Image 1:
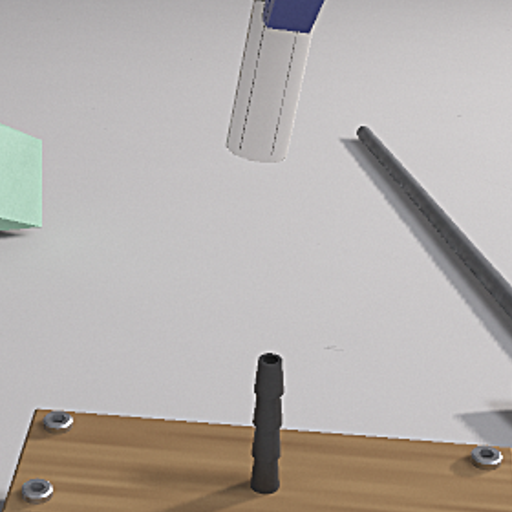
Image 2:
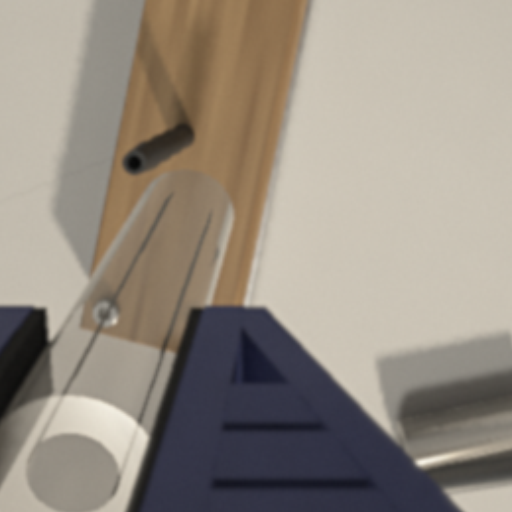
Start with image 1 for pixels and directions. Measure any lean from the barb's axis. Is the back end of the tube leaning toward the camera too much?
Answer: No
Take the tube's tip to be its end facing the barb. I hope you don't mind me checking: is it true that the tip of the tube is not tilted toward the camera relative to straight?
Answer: No
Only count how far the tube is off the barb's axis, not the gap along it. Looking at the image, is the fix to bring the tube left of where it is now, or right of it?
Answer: The fix is to bring it right.
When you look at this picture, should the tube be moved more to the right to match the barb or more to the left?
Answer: right
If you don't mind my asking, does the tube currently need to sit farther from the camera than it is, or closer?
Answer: closer
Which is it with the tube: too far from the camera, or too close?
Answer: Too far from the camera, 17.5 mm.
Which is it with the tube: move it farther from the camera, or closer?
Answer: Move it closer to the camera, 17.5 mm.
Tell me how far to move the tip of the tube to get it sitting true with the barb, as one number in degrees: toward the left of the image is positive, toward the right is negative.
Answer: -9°
